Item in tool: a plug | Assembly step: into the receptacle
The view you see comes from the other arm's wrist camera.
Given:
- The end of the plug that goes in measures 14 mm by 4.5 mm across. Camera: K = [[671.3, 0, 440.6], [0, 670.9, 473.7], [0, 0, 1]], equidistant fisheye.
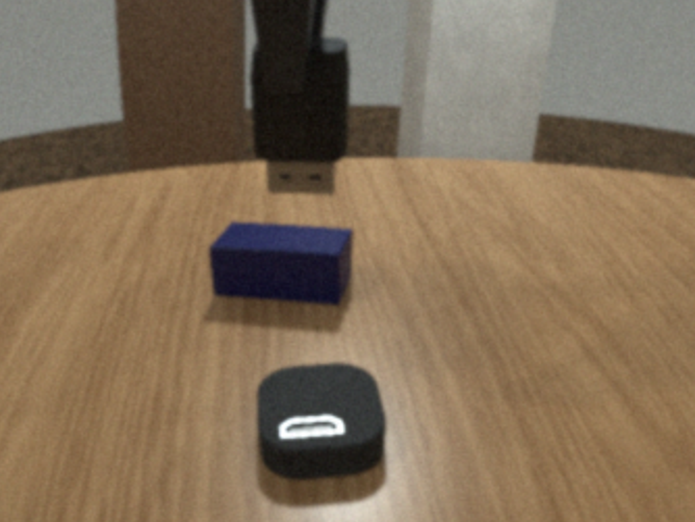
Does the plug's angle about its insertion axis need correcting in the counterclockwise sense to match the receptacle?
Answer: Yes.
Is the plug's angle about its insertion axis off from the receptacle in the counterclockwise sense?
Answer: No.
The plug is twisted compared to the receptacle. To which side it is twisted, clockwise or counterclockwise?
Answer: Clockwise
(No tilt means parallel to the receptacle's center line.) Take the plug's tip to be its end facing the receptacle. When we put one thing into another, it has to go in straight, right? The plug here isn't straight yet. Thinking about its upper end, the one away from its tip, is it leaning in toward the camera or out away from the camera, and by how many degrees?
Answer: In toward the camera, 11 degrees.
